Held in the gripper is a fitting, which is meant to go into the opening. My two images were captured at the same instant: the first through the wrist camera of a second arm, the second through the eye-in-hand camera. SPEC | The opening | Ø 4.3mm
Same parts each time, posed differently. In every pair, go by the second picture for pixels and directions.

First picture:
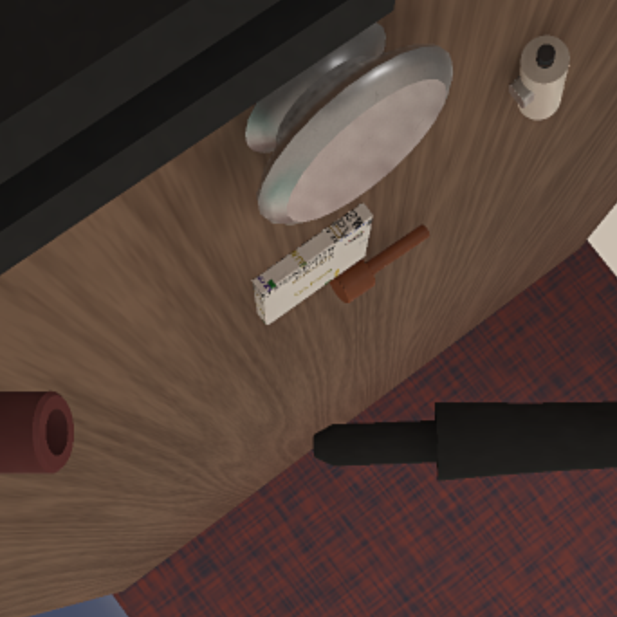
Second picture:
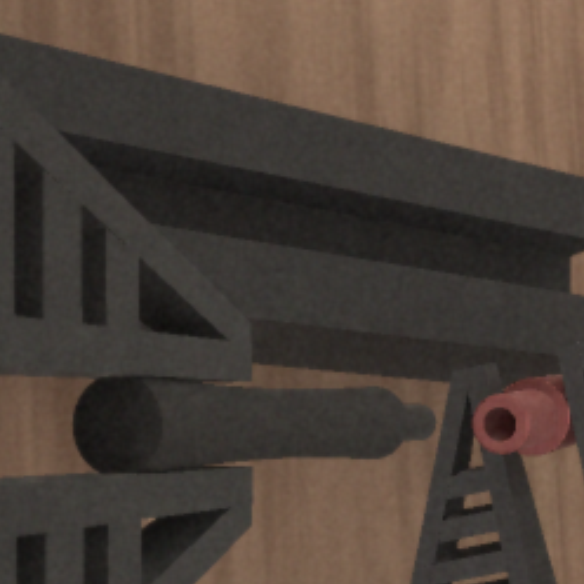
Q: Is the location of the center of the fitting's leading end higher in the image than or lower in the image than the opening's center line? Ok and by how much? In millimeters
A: higher, 1.9 mm

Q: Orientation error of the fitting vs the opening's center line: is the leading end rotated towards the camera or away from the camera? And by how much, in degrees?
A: towards, 2 deg

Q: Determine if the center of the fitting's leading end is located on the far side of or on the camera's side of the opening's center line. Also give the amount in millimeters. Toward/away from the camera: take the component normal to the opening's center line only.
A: camera's side, 1.3 mm
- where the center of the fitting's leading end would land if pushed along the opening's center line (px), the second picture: (506,407)

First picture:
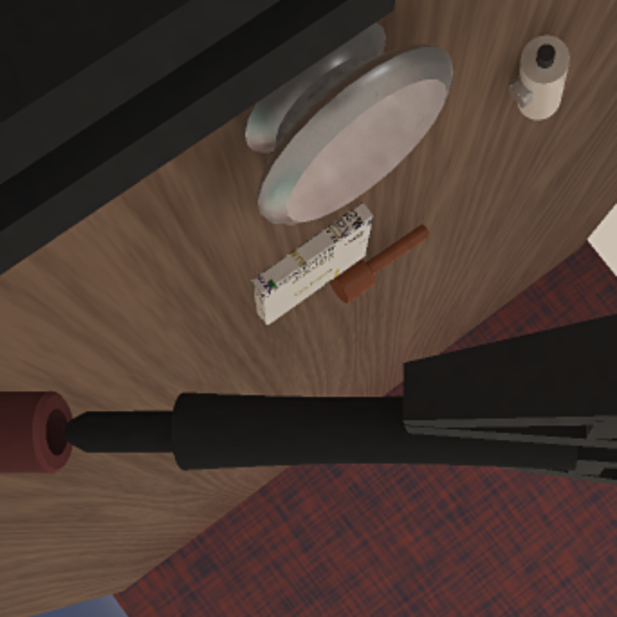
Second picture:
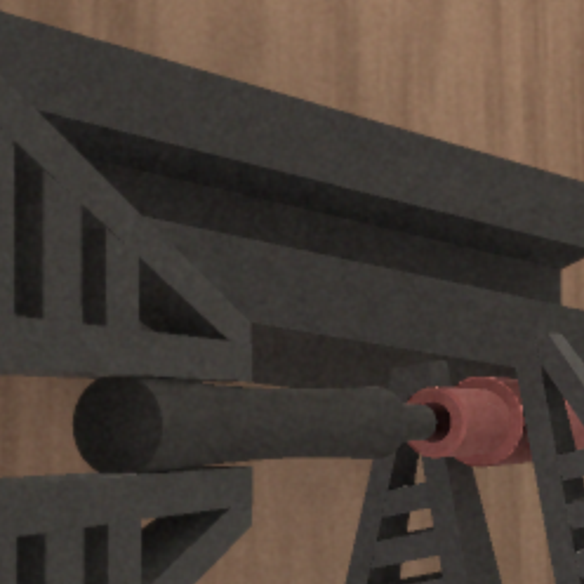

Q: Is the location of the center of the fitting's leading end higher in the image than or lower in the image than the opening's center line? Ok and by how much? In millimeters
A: 0.0 mm

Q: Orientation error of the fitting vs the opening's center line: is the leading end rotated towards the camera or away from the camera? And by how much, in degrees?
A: 0 deg

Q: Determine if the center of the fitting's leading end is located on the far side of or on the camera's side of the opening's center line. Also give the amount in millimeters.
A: 0.0 mm
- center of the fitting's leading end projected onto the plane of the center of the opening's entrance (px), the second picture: (432,422)

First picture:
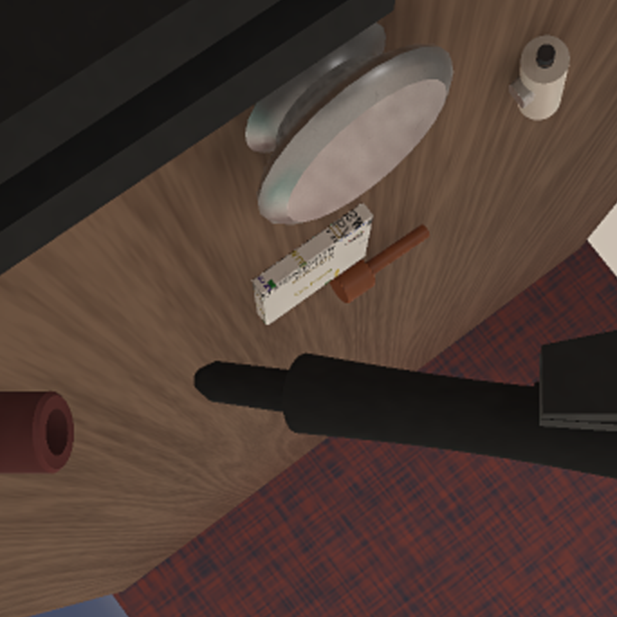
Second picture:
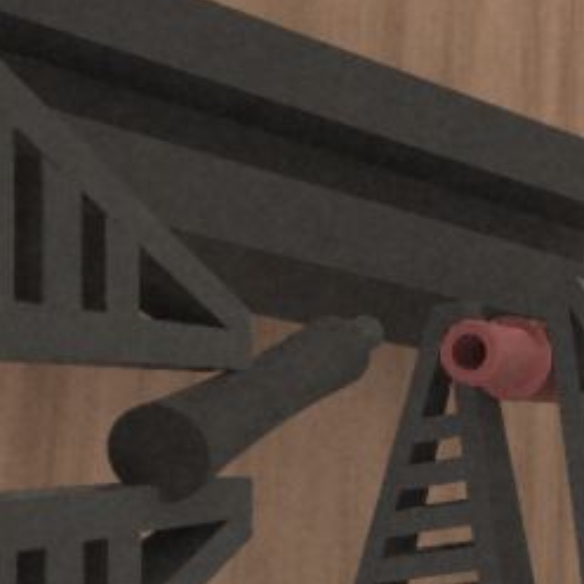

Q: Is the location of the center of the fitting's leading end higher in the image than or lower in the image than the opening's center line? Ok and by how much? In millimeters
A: higher, 0.8 mm

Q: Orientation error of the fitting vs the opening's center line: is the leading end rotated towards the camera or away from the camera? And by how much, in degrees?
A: away, 13 deg

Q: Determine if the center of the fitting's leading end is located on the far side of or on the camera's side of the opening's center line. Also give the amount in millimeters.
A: far side, 5.3 mm
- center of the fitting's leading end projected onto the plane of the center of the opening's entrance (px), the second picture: (428,339)

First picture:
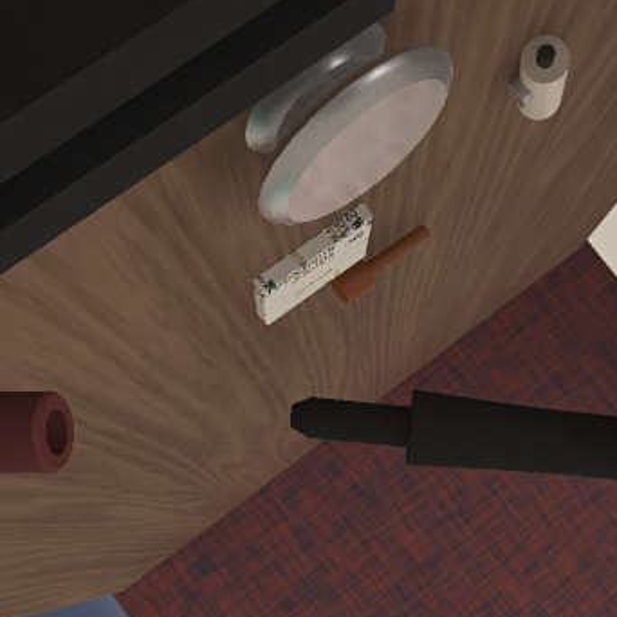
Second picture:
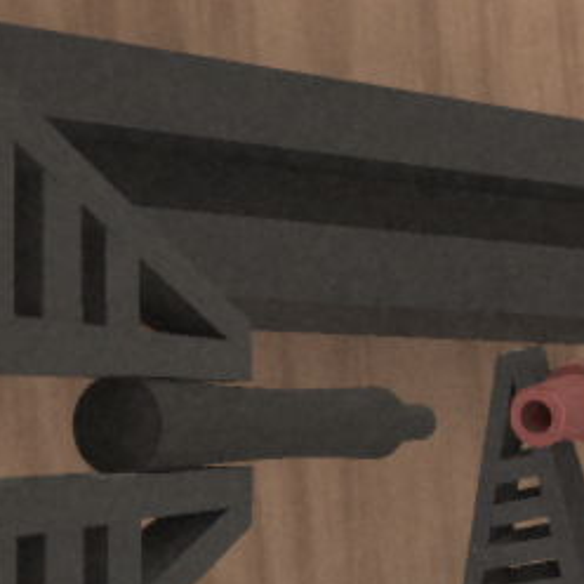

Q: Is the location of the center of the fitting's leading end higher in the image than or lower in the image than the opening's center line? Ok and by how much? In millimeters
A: higher, 3.4 mm

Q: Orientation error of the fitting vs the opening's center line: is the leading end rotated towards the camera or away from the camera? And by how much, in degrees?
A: away, 7 deg

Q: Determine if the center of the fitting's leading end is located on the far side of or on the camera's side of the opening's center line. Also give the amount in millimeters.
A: far side, 1.1 mm
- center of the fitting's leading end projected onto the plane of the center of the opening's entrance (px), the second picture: (519,393)

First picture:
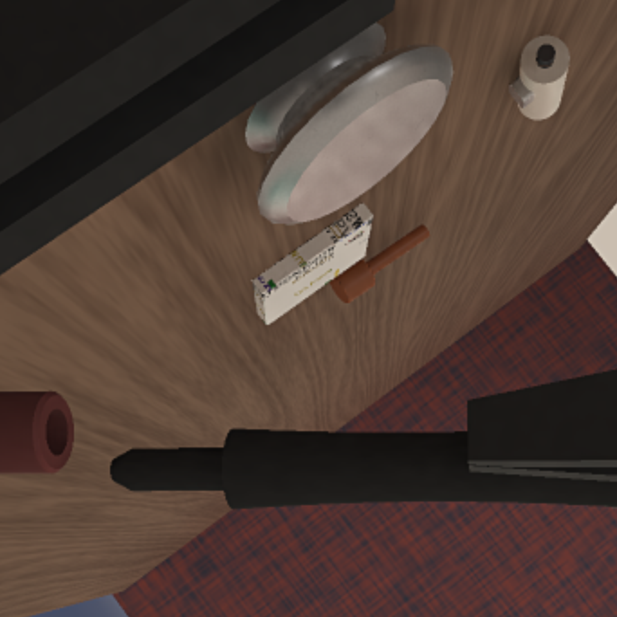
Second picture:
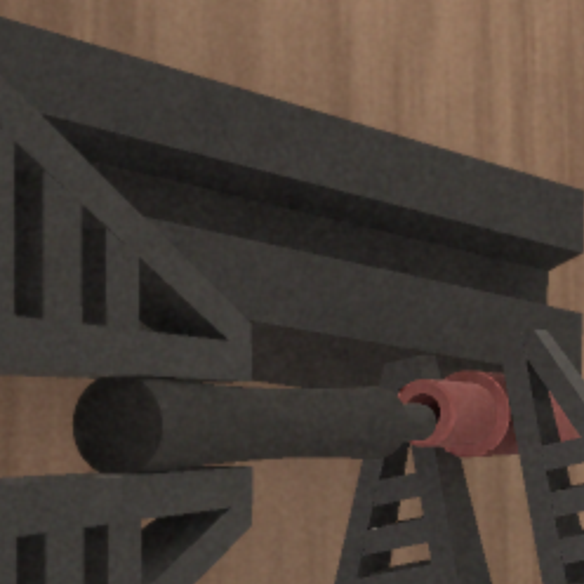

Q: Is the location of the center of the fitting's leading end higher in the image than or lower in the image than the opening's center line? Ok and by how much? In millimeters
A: lower, 1.0 mm

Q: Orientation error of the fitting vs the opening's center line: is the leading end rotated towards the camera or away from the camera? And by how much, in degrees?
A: towards, 1 deg

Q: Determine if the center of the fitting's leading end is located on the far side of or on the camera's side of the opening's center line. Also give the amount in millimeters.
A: camera's side, 3.7 mm
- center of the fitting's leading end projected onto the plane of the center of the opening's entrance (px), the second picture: (453,422)

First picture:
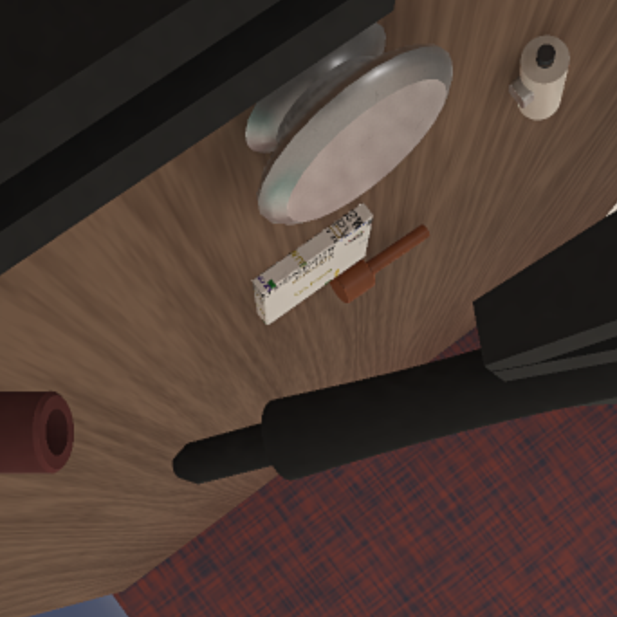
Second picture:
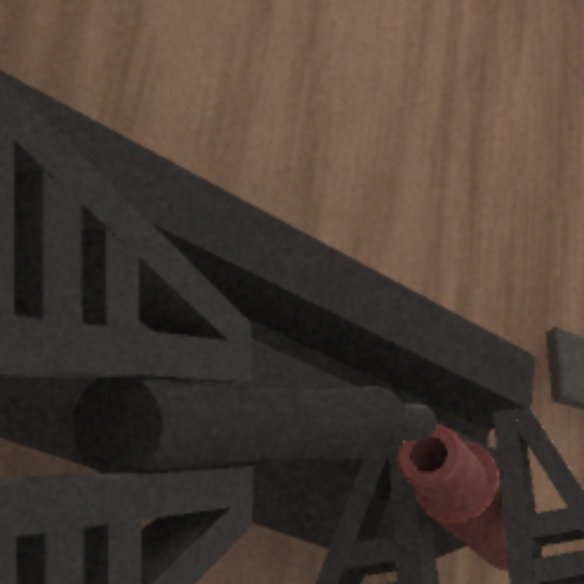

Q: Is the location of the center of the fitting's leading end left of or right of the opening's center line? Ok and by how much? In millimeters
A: right, 3.2 mm

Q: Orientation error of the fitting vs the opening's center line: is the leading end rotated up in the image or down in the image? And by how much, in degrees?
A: up, 18 deg

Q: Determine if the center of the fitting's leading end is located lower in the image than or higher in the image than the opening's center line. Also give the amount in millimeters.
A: higher, 0.1 mm
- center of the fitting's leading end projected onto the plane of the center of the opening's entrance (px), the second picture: (456,453)
